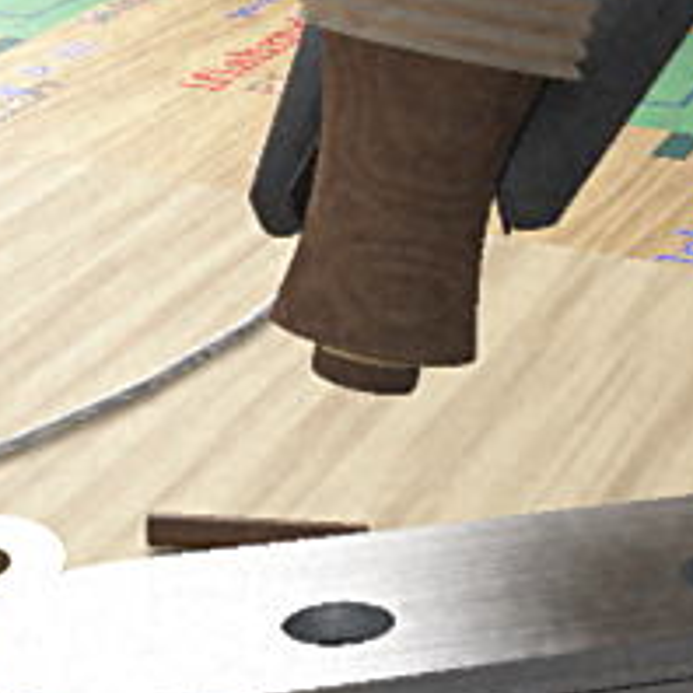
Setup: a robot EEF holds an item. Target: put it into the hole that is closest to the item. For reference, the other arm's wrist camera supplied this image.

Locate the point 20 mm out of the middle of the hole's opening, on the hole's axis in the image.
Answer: [329, 470]

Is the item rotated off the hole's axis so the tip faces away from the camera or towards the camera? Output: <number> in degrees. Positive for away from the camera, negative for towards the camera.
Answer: -1

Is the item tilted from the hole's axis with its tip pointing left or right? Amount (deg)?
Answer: Left, 15°

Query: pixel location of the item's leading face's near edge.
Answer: [364, 393]

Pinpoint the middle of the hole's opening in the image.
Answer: [338, 623]

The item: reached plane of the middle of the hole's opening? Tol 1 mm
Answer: No

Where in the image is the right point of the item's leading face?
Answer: [413, 389]

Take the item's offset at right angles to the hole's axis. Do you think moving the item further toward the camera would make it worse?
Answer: No

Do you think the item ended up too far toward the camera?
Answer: No

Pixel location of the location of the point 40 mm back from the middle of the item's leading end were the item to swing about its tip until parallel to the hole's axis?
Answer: [346, 39]

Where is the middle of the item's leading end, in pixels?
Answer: [363, 379]

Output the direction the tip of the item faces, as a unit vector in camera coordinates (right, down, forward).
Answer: [-0.19, 0.90, 0.39]

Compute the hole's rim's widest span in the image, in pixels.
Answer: 116 px

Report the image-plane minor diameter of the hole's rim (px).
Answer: 46 px

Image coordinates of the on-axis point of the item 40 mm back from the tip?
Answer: [435, 45]

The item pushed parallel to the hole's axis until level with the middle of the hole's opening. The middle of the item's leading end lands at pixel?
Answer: [373, 588]
